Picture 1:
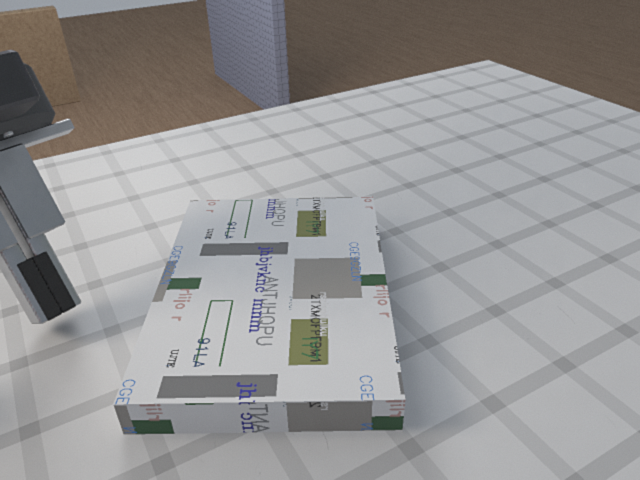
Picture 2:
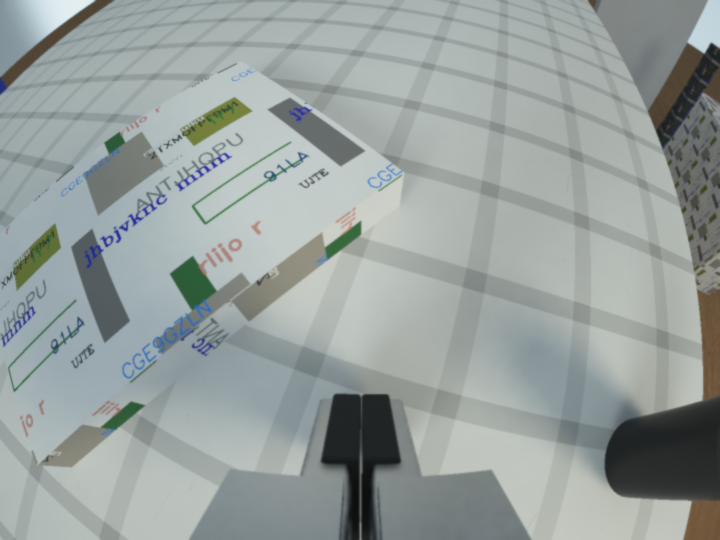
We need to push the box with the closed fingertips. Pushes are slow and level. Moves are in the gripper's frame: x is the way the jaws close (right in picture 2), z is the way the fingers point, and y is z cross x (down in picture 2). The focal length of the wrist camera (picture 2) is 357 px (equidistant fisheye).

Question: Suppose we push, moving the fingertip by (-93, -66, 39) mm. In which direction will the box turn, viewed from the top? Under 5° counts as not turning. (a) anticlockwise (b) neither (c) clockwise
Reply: b

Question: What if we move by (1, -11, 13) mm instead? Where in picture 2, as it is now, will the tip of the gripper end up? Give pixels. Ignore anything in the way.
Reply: (364, 382)
